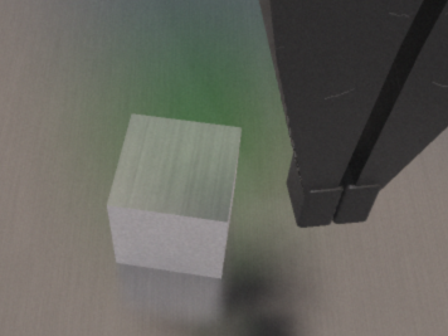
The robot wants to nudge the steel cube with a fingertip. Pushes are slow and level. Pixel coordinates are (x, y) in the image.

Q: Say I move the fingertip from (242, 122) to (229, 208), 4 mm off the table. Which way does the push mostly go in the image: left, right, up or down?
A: down

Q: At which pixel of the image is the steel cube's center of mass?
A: (177, 197)

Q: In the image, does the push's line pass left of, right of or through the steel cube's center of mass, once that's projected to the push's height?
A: Right of it

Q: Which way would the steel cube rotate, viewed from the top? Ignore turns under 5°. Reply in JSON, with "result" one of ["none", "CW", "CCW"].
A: {"result": "CW"}
